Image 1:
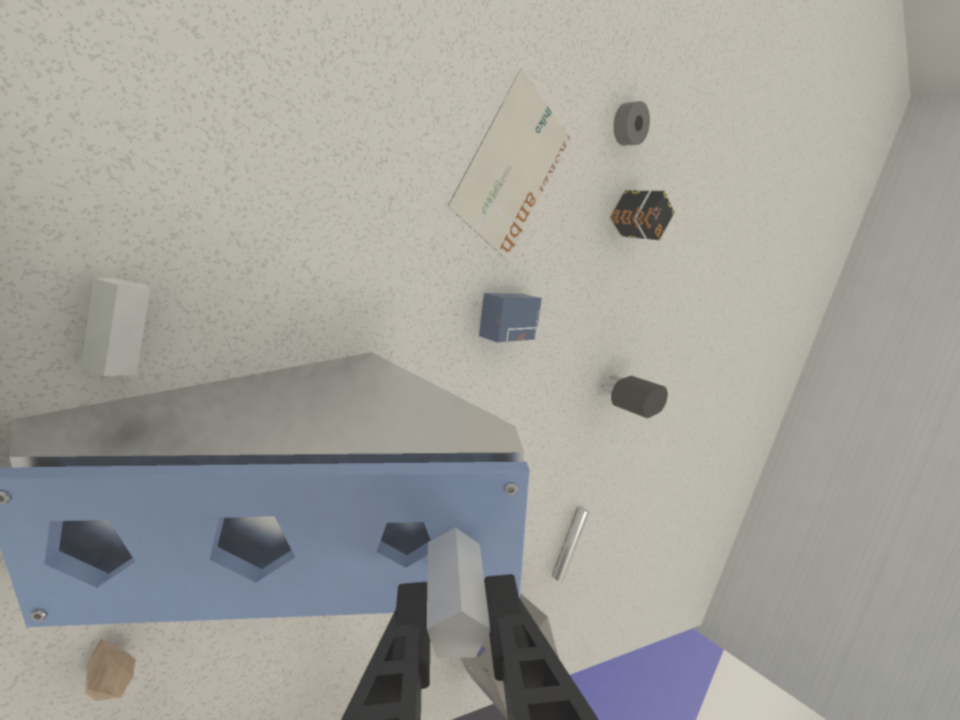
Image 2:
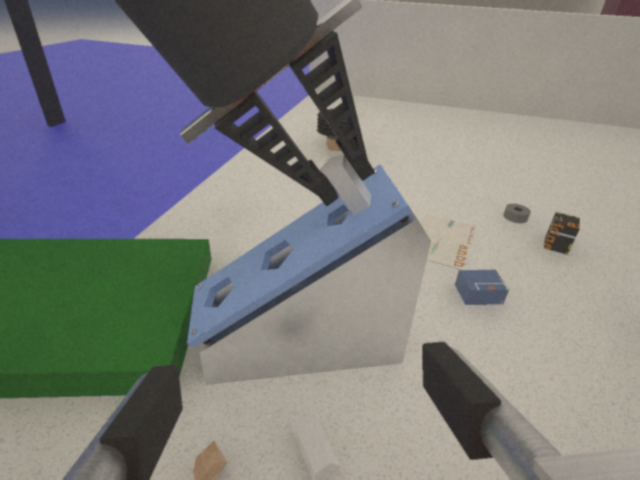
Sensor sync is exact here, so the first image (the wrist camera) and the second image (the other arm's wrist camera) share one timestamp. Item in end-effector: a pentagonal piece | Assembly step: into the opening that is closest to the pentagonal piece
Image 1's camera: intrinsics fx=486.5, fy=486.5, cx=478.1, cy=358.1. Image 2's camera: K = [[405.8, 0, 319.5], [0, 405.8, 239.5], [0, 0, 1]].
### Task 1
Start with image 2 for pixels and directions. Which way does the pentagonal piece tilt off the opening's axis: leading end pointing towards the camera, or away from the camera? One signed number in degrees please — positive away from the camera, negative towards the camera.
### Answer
+0.8
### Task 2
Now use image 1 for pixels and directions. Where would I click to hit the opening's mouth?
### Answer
(405, 543)
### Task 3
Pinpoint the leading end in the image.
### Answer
(453, 550)
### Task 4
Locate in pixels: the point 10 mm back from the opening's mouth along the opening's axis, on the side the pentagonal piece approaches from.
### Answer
(403, 566)
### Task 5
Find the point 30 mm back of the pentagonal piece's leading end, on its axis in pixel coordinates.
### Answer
(457, 633)
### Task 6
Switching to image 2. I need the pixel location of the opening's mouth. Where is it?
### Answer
(338, 215)
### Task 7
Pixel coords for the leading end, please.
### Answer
(360, 204)
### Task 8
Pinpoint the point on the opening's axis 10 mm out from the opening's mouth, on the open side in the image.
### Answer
(329, 204)
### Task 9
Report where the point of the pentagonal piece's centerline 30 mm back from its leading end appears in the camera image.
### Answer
(333, 165)
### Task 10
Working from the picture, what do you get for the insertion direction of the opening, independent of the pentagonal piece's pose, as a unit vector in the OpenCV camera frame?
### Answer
[0.54, 0.64, 0.55]
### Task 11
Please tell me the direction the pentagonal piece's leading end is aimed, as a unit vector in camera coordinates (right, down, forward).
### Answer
[0.53, 0.63, 0.56]
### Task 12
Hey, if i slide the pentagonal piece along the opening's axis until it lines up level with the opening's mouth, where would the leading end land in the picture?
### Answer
(360, 204)
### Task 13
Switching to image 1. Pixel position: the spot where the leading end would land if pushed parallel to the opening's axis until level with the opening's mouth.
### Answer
(453, 549)
